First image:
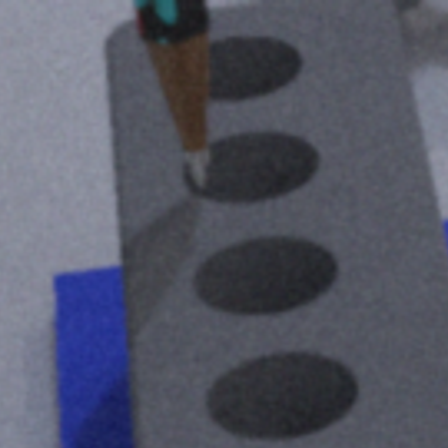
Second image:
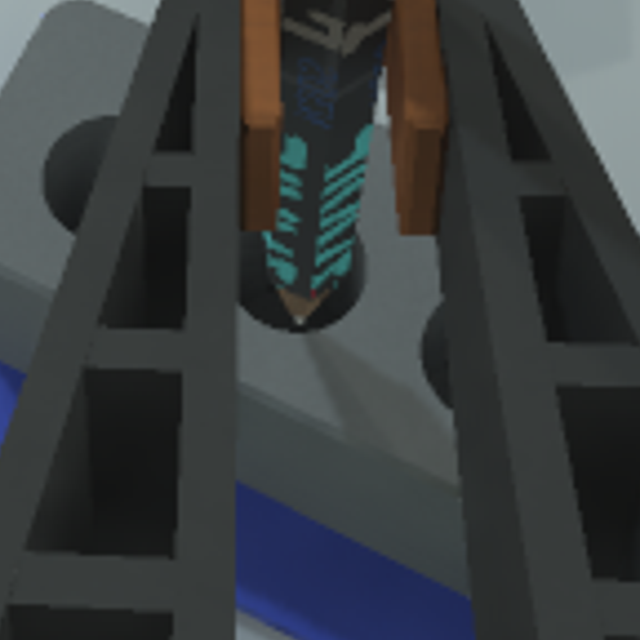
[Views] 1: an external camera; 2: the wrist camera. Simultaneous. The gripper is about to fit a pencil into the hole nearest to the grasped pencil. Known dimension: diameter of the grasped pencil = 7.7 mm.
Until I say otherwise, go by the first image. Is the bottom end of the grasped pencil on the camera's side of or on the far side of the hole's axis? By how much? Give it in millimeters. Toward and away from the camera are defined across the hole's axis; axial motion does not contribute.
Camera's side, 2 mm
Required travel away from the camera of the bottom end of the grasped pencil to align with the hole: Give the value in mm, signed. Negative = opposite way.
2
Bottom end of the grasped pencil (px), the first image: (201, 185)
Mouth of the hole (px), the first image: (250, 166)
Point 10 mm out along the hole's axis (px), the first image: (236, 75)
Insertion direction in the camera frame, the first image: [0.07, 0.74, 0.67]
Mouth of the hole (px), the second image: (295, 263)
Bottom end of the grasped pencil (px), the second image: (298, 319)
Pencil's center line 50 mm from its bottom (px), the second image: (322, 101)
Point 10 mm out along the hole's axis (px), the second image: (298, 227)
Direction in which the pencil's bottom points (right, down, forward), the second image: [0.10, 0.48, 0.87]
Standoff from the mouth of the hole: 0 mm
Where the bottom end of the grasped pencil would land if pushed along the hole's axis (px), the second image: (298, 320)
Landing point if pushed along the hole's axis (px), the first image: (202, 187)
